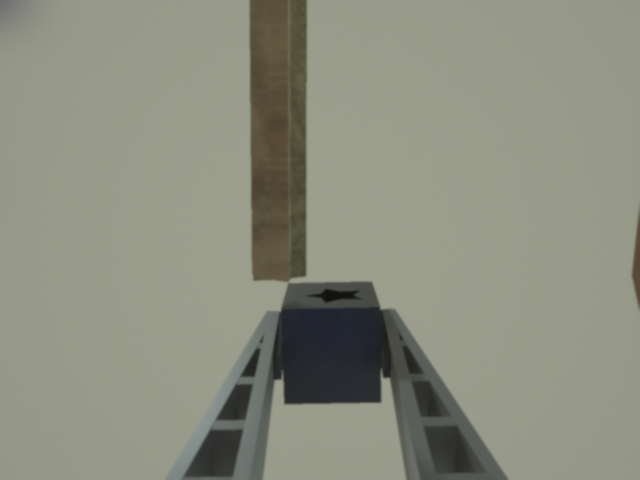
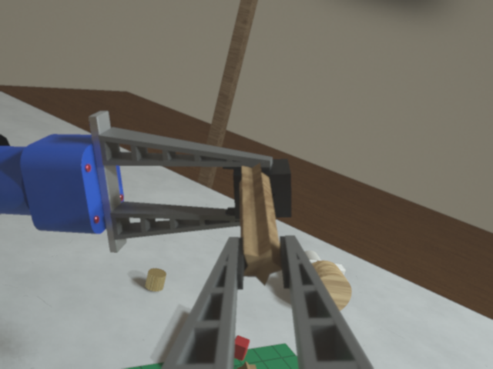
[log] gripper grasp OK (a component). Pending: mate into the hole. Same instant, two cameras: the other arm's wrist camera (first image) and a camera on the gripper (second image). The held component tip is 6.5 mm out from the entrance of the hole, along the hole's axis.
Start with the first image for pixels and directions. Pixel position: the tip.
(276, 277)
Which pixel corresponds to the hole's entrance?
(335, 295)
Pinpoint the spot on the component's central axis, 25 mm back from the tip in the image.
(276, 191)
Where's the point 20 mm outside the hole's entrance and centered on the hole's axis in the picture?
(334, 228)
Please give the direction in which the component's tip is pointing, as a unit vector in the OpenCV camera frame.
[0.00, 0.99, 0.13]
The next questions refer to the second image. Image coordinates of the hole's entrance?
(259, 199)
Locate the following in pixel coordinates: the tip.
(253, 175)
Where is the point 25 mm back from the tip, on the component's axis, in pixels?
(254, 193)
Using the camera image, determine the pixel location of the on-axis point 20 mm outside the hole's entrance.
(260, 213)
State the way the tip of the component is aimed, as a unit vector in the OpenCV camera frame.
[-0.02, -0.38, 0.92]
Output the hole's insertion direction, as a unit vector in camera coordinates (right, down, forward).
[0.00, -0.36, 0.93]
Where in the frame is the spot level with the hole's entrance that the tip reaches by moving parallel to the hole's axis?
(253, 172)
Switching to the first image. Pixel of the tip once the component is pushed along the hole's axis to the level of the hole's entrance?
(277, 298)
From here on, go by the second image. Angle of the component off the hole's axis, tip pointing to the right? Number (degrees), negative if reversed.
-1
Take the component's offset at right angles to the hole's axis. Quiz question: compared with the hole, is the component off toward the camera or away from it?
Toward it
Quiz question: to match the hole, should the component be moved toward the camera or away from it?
Away from it
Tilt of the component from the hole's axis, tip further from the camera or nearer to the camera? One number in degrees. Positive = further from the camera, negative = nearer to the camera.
-2
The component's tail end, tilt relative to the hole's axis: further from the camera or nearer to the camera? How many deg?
further, 2°
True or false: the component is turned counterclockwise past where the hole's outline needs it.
False
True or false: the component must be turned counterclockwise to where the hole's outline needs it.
True
